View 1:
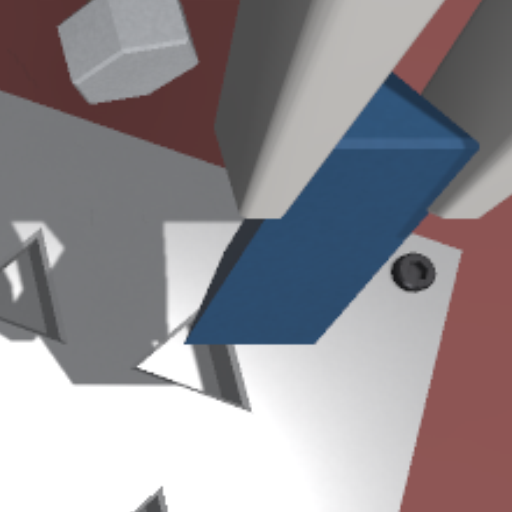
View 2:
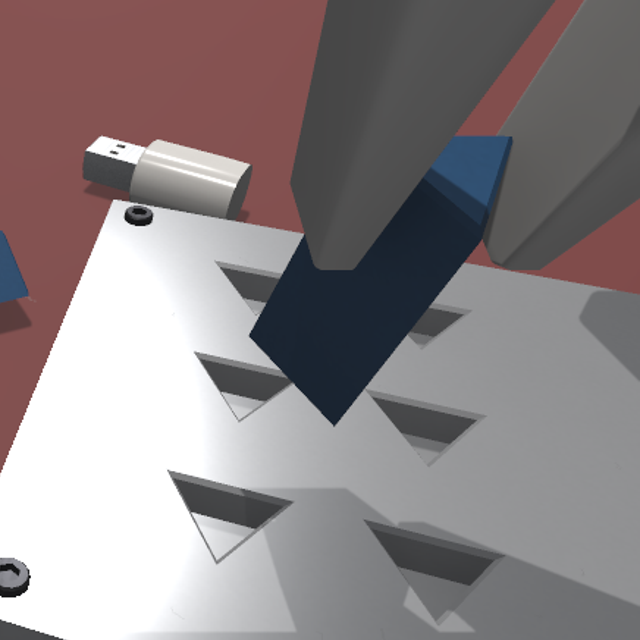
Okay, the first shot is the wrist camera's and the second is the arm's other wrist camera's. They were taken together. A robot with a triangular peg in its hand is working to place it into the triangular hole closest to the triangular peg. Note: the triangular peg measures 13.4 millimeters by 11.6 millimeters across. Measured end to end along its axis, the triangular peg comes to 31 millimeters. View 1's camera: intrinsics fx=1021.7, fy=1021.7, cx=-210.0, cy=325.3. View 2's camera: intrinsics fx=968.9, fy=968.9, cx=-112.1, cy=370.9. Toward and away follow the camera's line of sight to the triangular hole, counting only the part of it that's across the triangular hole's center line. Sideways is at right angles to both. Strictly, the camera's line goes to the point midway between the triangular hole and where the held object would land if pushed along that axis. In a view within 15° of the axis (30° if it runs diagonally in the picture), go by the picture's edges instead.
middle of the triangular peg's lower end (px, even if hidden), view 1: [238, 314]
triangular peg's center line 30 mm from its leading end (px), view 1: [380, 115]

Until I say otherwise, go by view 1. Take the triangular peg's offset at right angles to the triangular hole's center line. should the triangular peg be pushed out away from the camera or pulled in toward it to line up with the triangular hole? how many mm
pushed out away from the camera, 4.5 mm

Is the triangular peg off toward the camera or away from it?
toward
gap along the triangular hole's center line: 22.7 mm
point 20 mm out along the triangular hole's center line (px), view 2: [265, 388]
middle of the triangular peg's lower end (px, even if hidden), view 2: [314, 367]
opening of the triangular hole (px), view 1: [200, 356]
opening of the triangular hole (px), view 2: [225, 510]

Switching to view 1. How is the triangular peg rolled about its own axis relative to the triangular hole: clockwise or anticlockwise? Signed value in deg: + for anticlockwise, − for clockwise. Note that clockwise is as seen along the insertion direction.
21

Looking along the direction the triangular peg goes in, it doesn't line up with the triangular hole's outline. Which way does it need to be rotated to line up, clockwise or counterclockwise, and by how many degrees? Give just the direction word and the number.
clockwise 21
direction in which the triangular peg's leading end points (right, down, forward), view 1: [0.00, 0.52, 0.86]
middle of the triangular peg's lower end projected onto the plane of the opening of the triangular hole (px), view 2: [263, 508]
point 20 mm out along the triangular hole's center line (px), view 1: [273, 318]
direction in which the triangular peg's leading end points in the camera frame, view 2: [0.00, 0.54, 0.84]

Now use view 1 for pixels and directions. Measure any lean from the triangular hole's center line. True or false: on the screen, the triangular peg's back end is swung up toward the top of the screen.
True

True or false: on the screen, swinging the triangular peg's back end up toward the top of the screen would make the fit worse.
True
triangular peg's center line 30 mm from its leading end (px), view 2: [448, 173]
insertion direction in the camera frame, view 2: [0.00, 0.77, 0.64]
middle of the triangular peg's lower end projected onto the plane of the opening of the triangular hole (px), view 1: [161, 359]
